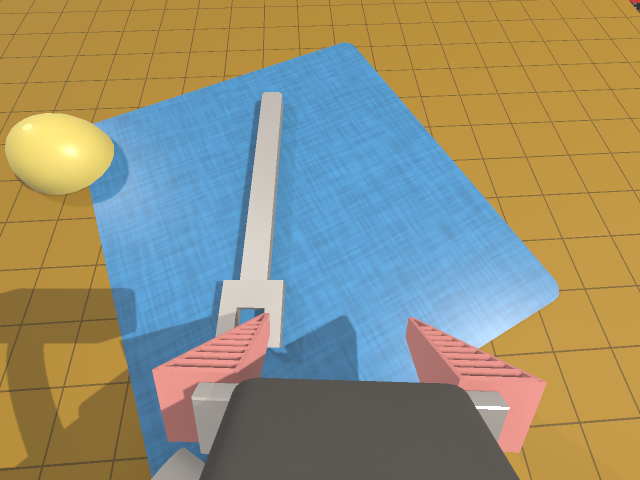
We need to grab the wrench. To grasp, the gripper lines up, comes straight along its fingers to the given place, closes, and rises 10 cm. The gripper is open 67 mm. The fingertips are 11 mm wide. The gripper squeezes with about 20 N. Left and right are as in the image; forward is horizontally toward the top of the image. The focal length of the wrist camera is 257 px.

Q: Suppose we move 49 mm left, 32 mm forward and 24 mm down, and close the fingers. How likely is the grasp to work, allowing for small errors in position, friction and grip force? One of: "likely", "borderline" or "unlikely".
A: likely

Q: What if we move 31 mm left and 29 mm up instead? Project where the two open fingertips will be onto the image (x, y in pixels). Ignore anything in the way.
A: (175, 318) and (349, 323)

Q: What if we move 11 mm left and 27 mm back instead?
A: (241, 385) and (389, 390)

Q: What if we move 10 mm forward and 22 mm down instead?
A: (277, 307) and (392, 310)

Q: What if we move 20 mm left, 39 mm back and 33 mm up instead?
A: (177, 447) and (391, 454)

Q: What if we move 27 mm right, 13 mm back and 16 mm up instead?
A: (325, 352) and (487, 357)
